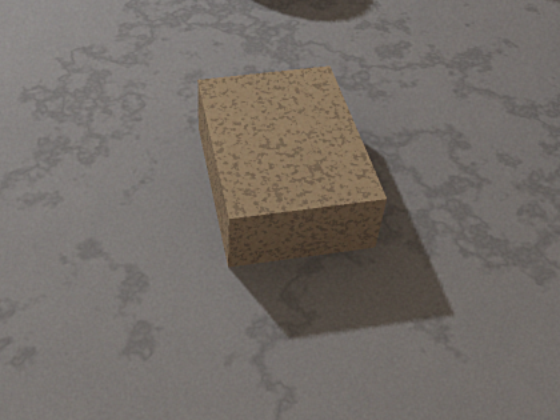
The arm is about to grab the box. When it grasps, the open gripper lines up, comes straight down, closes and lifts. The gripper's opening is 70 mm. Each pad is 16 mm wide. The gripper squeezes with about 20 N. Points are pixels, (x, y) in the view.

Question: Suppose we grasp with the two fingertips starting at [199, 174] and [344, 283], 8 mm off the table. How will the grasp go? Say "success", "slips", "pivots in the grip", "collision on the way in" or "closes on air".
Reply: collision on the way in
